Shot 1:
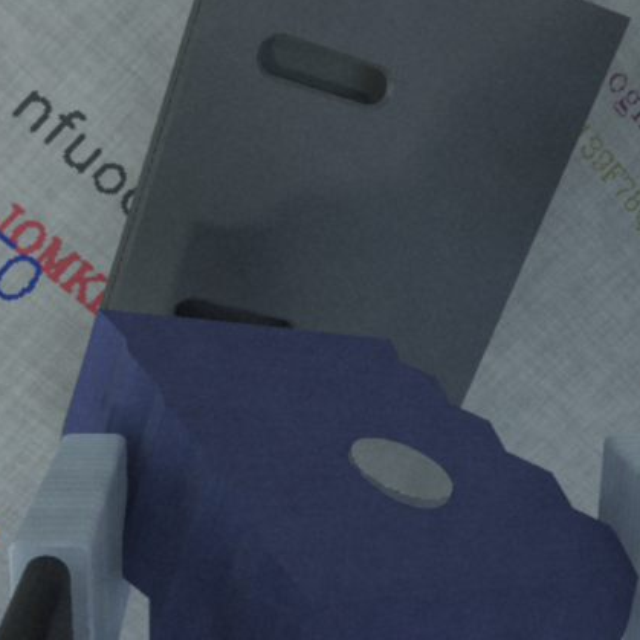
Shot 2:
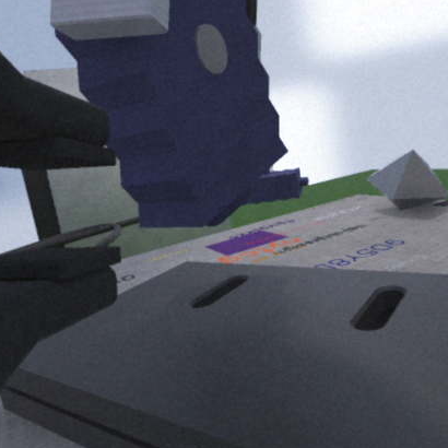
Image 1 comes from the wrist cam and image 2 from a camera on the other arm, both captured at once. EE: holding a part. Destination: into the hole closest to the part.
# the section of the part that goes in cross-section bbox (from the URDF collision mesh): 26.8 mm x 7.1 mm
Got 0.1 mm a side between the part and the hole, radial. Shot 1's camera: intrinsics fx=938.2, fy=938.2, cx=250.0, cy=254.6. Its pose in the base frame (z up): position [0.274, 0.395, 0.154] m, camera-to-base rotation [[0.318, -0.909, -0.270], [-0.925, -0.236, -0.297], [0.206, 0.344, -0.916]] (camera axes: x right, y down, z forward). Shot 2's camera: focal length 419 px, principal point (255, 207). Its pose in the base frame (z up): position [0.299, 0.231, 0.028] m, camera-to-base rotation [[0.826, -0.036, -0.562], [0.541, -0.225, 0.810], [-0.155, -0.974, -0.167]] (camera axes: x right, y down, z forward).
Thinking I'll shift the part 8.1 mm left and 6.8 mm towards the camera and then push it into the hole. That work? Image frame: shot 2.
No. Tilt the part's rear end 9 deg right and 12 deg away from the camera, pivoting on its tip. Then make that move, and push it straight in.
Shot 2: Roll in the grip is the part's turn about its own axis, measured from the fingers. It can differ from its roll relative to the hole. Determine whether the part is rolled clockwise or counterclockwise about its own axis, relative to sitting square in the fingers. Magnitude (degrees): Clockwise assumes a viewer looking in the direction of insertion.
19 deg clockwise
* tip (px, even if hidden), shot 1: (214, 366)
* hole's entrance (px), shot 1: (236, 327)
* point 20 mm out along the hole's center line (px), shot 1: (256, 370)
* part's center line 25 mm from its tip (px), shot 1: (277, 442)
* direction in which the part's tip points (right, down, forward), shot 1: [-0.43, -0.39, 0.81]
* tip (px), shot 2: (229, 209)
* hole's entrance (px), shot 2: (220, 290)
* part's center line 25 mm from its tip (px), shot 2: (207, 142)
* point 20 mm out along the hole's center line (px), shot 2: (210, 234)
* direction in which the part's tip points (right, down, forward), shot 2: [0.28, 0.89, 0.37]
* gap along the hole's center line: 26.4 mm
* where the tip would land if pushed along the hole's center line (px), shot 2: (241, 279)
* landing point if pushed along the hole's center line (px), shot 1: (192, 308)
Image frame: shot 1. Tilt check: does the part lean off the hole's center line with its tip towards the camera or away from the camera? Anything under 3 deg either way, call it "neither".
towards
